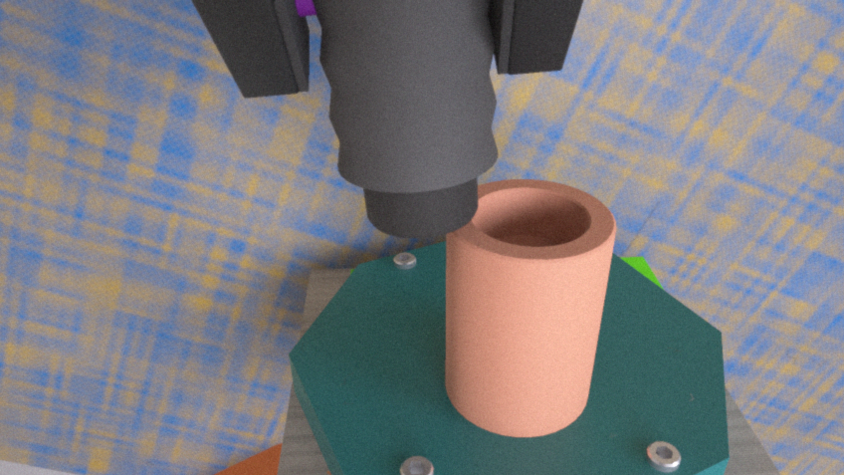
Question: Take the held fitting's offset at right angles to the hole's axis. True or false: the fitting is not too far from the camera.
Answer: True
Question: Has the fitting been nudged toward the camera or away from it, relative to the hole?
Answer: Toward it
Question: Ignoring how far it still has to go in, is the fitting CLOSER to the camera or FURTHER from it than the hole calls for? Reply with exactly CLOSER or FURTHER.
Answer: CLOSER
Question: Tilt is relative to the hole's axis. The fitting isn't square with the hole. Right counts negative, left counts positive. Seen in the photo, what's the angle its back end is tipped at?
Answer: 4.1°
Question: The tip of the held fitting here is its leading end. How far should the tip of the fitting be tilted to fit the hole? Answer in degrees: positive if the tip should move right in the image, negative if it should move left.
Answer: -4.1°
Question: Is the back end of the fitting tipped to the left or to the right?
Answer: left
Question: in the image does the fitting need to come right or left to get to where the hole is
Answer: right
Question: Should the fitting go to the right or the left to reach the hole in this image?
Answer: The right
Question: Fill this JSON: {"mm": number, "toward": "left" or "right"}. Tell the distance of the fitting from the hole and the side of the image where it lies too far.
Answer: {"mm": 17.3, "toward": "left"}
